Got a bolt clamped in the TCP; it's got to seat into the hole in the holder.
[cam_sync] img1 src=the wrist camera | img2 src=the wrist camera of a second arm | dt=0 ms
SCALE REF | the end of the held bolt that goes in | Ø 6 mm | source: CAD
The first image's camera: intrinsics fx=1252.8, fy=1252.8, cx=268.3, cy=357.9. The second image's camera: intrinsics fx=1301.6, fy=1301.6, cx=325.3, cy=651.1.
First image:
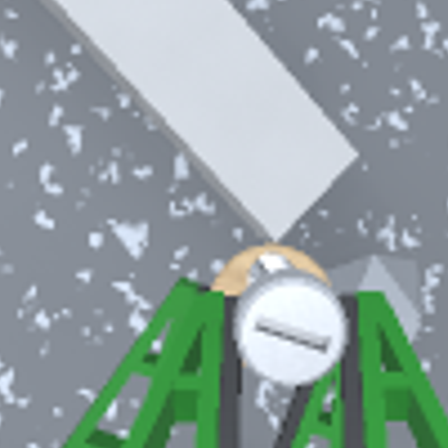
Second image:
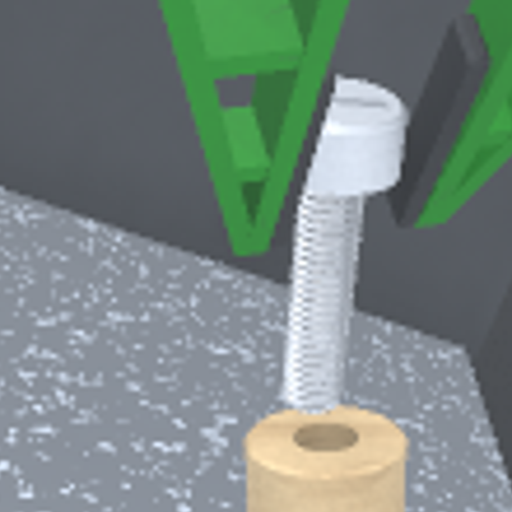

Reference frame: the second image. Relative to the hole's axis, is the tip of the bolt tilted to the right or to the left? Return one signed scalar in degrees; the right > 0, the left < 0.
-5
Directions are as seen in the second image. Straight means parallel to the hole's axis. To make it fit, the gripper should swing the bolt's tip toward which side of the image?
Right
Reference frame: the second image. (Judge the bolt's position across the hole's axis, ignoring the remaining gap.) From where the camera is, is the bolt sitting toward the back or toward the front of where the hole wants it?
back
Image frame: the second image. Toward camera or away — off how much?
3.9 mm away from the camera.
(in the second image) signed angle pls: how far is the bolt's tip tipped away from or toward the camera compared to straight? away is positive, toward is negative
+9°
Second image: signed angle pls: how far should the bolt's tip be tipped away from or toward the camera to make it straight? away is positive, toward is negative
-9°
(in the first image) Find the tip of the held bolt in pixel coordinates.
(271, 276)
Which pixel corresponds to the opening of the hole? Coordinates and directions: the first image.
(272, 308)
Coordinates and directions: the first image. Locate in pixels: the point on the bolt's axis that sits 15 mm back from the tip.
(281, 302)
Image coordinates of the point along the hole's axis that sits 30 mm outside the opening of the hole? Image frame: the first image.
(282, 321)
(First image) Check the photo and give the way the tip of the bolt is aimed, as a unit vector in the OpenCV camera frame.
[-0.07, -0.26, 0.96]
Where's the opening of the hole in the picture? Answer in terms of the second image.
(325, 437)
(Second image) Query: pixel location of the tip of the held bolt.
(311, 398)
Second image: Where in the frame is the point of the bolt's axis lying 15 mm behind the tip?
(325, 259)
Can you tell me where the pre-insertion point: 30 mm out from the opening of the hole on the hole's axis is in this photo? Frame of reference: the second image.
(325, 115)
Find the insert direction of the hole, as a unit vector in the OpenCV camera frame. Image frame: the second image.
[0.00, 0.82, 0.57]
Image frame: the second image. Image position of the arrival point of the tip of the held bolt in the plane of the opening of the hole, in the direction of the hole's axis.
(311, 420)
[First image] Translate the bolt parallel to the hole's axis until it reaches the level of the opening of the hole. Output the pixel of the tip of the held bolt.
(271, 275)
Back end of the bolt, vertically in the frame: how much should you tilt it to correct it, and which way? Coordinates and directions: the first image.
10°, up
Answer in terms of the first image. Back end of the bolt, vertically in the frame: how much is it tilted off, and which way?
10°, down
